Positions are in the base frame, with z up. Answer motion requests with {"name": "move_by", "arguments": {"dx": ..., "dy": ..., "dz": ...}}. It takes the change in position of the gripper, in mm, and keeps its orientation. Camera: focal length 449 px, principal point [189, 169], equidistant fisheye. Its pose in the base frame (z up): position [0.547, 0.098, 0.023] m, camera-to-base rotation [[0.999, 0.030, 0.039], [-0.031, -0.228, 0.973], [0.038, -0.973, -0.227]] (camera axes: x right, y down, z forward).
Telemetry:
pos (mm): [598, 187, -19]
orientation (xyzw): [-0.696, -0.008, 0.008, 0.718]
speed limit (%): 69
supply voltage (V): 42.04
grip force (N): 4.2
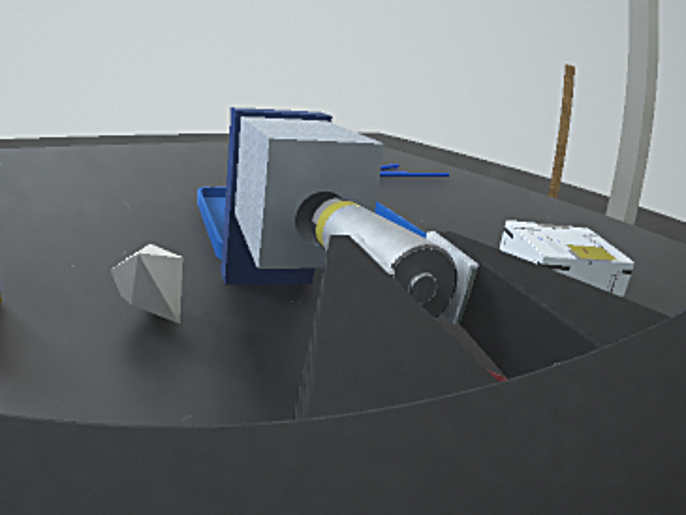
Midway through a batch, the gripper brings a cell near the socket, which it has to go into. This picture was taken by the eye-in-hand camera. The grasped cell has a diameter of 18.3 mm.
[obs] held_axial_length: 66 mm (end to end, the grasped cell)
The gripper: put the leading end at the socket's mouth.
{"name": "move_by", "arguments": {"dx": -2, "dy": 9, "dz": -1}}
